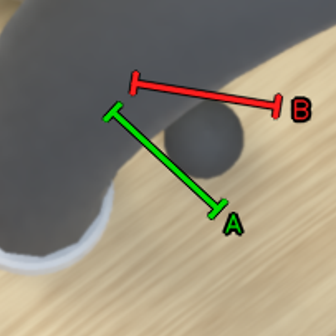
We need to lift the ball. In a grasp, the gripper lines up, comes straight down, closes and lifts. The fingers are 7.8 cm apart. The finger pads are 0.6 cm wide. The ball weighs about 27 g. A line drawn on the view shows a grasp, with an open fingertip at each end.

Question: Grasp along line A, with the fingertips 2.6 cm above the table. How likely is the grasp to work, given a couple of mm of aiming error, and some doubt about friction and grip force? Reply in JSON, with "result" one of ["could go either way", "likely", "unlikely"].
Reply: {"result": "unlikely"}
